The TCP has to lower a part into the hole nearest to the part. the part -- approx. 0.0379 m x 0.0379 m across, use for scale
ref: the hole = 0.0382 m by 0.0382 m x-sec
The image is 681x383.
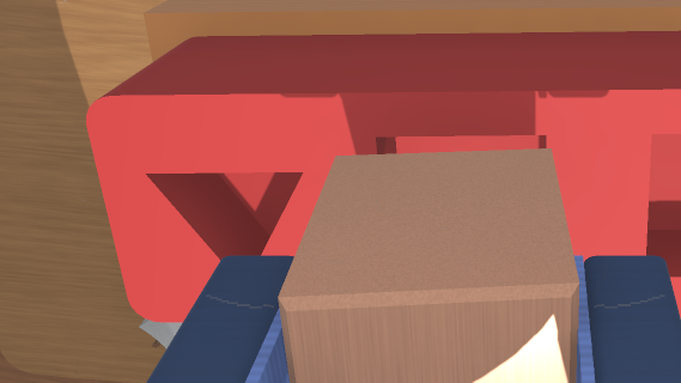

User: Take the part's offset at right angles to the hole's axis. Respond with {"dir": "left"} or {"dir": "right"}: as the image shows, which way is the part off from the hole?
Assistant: {"dir": "left"}
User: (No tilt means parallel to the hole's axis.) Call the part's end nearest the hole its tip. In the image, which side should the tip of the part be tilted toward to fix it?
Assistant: Right
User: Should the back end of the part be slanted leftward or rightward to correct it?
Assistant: It should be slanted leftward.
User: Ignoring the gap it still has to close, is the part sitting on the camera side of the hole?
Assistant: Yes
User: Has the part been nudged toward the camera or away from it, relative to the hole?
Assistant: Toward it
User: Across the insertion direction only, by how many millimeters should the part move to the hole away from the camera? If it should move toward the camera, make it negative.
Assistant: +11.9 mm
